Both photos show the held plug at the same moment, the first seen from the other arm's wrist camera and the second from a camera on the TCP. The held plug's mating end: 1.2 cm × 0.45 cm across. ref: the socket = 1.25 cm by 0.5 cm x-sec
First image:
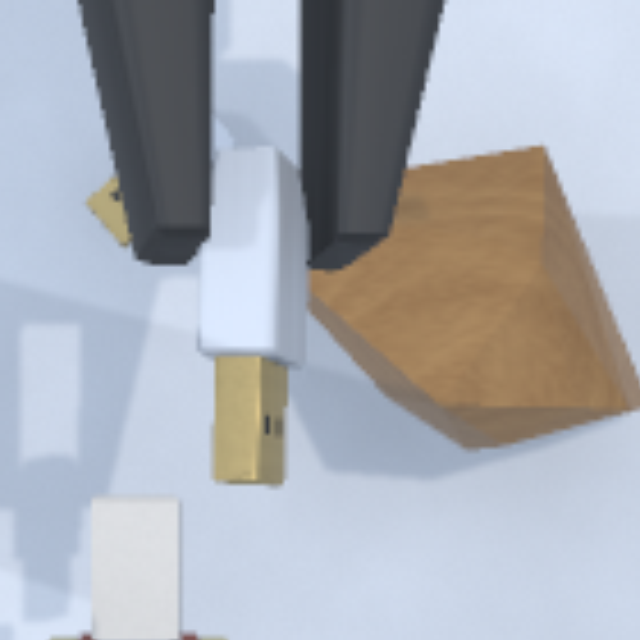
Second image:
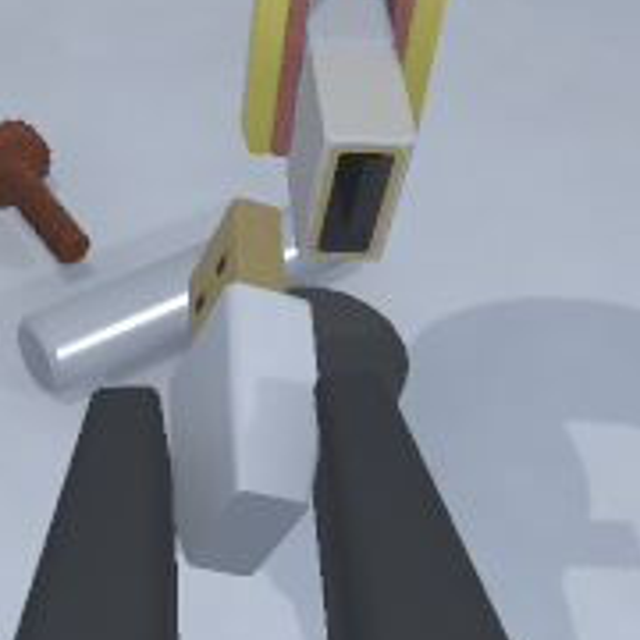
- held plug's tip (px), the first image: [249, 484]
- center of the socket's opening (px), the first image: [137, 499]
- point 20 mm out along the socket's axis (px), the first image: [137, 289]
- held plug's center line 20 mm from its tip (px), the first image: [255, 278]
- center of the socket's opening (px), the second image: [354, 204]
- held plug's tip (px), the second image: [232, 245]
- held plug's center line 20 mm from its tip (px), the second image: [239, 416]
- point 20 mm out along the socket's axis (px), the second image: [384, 378]
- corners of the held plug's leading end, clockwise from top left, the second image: [234, 193], [280, 206], [230, 292], [187, 281]
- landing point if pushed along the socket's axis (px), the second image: [231, 232]
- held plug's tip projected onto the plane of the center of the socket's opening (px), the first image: [249, 500]

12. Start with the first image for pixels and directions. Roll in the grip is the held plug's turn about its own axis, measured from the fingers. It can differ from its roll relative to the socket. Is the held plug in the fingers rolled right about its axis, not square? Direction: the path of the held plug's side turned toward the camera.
no

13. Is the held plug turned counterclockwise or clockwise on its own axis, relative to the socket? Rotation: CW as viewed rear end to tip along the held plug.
clockwise

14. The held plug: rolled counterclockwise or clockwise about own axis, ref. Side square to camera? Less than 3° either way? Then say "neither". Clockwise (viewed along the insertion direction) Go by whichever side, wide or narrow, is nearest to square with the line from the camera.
clockwise

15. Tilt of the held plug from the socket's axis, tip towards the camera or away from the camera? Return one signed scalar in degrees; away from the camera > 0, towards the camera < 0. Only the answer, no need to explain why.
1

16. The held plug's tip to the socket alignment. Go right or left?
left

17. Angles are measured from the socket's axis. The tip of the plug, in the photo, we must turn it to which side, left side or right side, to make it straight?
right

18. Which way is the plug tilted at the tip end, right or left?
Left

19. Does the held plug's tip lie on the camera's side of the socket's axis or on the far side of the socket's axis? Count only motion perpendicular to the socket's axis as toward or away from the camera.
far side

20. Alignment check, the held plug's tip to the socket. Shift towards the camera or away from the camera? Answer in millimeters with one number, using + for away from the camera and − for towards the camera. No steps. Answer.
-4.1

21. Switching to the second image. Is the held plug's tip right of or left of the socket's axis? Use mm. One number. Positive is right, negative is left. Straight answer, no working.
-11.5

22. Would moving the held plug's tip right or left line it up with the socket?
right
